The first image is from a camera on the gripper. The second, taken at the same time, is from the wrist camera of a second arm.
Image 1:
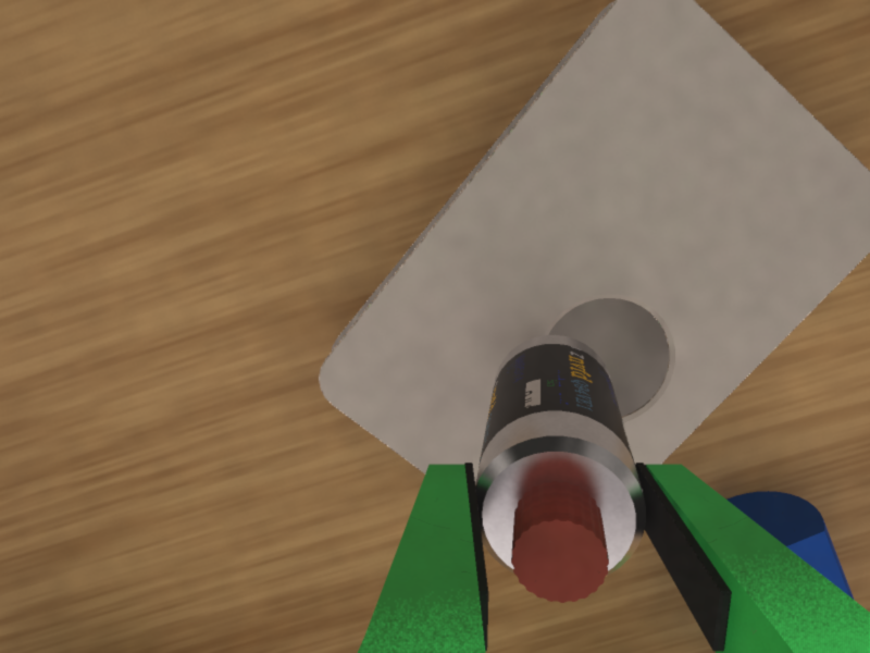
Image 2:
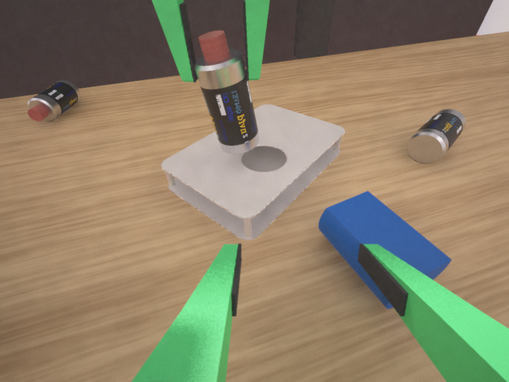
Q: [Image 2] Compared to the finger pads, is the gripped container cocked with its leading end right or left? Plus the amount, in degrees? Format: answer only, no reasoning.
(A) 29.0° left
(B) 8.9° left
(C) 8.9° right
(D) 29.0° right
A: C
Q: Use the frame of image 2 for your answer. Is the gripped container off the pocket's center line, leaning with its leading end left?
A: no
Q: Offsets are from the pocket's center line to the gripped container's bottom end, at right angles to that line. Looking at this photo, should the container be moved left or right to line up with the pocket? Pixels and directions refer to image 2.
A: It should be moved right.
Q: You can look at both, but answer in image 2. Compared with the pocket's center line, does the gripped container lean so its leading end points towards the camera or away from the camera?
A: away
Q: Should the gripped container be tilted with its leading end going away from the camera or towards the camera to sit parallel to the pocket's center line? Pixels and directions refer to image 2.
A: towards
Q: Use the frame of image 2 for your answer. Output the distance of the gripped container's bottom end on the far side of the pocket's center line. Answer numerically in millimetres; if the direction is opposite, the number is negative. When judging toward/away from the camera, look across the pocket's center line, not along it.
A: -1.9
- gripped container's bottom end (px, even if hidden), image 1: x=552, y=387
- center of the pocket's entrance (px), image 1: x=606, y=361
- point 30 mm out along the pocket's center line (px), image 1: x=636, y=398
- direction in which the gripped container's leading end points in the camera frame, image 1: [0.15, -0.28, 0.95]
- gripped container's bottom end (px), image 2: x=240, y=143
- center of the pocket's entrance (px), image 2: x=263, y=157
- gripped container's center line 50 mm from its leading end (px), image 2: x=223, y=79
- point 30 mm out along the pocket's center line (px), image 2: x=263, y=123
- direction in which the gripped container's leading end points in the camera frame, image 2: [0.18, 0.70, 0.69]
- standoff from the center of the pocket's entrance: 14.7 mm
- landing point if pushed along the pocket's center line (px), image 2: x=241, y=159
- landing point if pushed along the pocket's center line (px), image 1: x=543, y=370
